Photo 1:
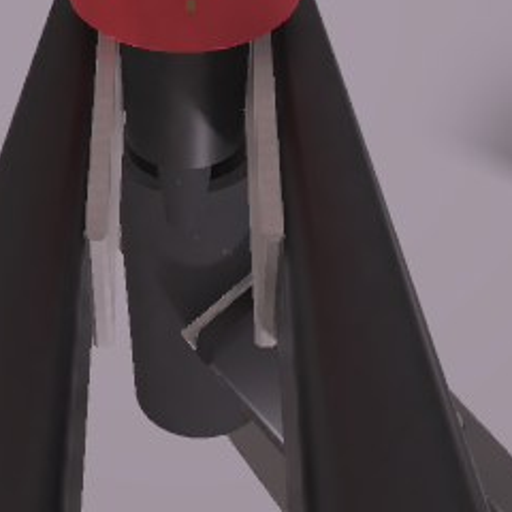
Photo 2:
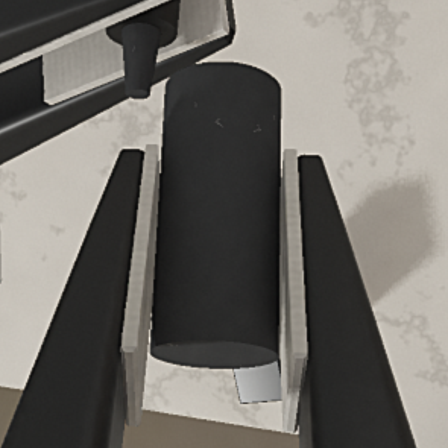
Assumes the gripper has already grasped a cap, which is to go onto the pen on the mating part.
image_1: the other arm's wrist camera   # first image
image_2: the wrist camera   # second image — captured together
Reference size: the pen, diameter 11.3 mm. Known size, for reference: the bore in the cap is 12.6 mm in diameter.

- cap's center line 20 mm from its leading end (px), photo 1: (197, 287)
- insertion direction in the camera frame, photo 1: [0.00, -0.85, -0.53]
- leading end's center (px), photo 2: (223, 89)
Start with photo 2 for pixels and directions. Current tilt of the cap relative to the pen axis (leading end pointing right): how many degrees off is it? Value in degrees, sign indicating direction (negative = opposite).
0
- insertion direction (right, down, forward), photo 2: [0.04, -0.95, 0.31]
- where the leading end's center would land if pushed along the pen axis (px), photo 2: (223, 74)
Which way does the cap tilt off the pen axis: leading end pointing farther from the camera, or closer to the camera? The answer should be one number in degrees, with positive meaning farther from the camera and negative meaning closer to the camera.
3
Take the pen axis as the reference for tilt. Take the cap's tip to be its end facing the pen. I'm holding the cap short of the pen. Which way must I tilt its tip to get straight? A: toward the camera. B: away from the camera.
A
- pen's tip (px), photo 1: (184, 216)
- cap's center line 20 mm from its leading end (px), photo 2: (218, 233)
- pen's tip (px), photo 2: (137, 94)
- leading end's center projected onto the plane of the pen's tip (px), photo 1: (189, 124)
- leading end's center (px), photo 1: (189, 141)
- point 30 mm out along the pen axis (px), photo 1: (184, 441)
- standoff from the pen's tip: 2 mm
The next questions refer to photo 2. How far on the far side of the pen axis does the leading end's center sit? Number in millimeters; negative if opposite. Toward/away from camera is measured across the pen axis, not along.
-8
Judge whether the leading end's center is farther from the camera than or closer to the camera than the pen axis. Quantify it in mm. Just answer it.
8 mm closer
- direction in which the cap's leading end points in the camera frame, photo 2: [0.04, -0.93, 0.35]
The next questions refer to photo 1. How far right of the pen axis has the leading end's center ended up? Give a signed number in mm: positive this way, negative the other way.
0
